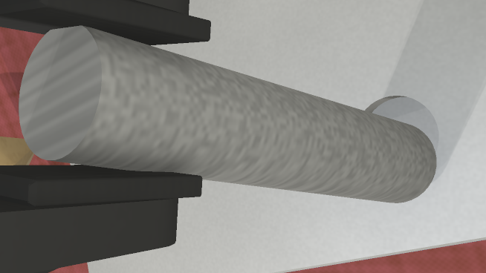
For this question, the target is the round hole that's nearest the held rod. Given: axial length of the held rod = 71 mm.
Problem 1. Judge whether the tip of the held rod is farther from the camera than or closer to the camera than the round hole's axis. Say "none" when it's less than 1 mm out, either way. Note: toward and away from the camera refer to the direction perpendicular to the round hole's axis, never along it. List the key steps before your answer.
Leading end at (394, 162), round hole at (395, 136)
Gap along the axis ≈ 1.7 mm
Pushed straight in, it lands at (398, 162)
Its miss has a component of 3.8 px closer to the camera
Scale that way ≈ 5.93 px/mm
Offset = 3.8 / 5.93 = 0.6 mm
Answer: none

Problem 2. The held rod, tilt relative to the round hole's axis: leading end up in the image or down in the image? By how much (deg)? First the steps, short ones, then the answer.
Leading end at (394, 162)
50 mm back along its center line: (197, 120)
If it were straight, that would be at (219, 163)
The difference has a component of 42.4 px up in the image
At about 8.53 px/mm, that's 42.4 / 8.53 = 5.0 mm
Its back end leans asin(5.0 / 50) = 6° that way, so its leading end points down in the image
Answer: 6° down

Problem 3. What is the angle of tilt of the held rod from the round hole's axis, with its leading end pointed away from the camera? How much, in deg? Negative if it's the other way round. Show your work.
If it were straight, the held rod would be seen about 22° from end-on
It's seen about 26° from end-on
Its back end leans 26 - 22 = 4° farther from the camera, so its leading end points closer to the camera
Answer: -4

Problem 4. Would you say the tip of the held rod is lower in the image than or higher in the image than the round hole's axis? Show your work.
Leading end at (394, 162), round hole at (395, 136)
Gap along the axis ≈ 1.7 mm
Pushed straight in, it lands at (398, 162)
Its miss has a component of 25.8 px down in the image
Scale that way ≈ 5.79 px/mm
Offset = 25.8 / 5.79 = 4.5 mm
Answer: Lower

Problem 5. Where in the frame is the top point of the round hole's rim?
(395, 95)

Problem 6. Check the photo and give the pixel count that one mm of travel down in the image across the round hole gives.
5.8

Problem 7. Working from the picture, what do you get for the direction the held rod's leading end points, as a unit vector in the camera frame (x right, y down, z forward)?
[0.76, 0.15, 0.64]

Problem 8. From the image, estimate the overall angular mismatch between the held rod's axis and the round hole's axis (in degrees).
7
